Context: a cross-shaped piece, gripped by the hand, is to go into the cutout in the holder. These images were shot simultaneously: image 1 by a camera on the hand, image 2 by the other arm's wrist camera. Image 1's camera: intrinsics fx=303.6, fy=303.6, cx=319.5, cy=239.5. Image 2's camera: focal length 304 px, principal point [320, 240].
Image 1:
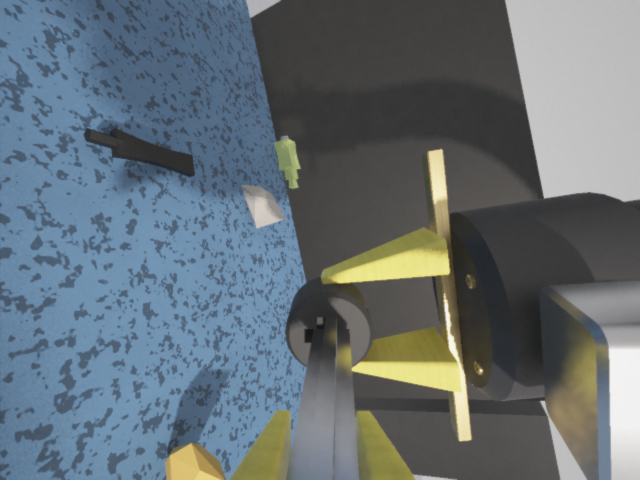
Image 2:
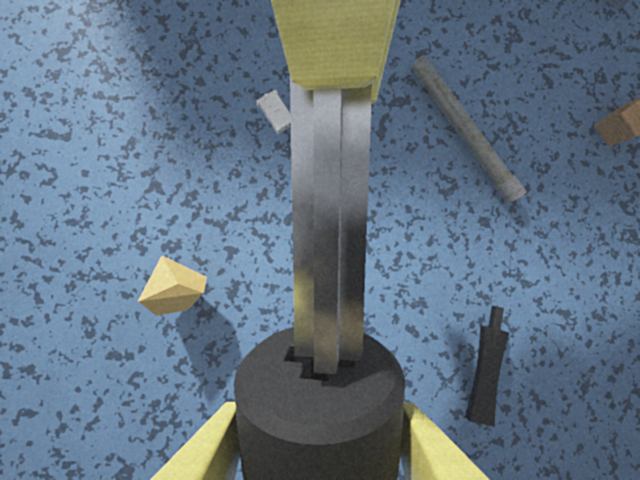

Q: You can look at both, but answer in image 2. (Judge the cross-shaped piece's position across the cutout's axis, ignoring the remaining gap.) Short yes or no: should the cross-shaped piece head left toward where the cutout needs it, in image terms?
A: Yes
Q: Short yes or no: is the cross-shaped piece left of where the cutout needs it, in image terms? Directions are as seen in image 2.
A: No
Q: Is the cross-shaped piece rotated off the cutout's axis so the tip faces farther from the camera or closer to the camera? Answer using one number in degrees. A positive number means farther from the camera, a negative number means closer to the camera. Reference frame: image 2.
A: -3
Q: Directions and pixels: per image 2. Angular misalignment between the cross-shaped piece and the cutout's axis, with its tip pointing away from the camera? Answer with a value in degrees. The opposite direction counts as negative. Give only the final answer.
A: -3
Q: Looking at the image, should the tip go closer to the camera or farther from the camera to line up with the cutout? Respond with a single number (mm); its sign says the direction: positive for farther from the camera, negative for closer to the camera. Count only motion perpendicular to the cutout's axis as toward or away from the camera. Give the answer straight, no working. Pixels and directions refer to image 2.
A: 3.5
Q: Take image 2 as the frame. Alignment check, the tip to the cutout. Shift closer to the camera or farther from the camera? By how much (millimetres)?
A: 3.5 mm farther
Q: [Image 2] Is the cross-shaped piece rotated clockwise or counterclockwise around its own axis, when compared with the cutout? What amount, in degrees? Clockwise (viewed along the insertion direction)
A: 2° counterclockwise
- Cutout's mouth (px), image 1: [323, 335]
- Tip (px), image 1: [331, 333]
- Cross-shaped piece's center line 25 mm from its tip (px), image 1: [329, 371]
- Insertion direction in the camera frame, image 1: [0.01, -0.17, 0.98]
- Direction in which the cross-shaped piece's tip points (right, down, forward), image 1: [0.07, -0.17, 0.98]
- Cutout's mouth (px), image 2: [320, 355]
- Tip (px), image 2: [329, 355]
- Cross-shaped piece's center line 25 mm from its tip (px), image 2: [330, 240]
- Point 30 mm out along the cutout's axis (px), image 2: [319, 225]
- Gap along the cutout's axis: 2.5 mm
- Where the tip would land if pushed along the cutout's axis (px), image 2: [329, 365]
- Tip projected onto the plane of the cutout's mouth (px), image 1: [331, 330]
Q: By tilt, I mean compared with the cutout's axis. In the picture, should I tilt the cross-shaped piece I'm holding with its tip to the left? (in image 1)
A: Yes
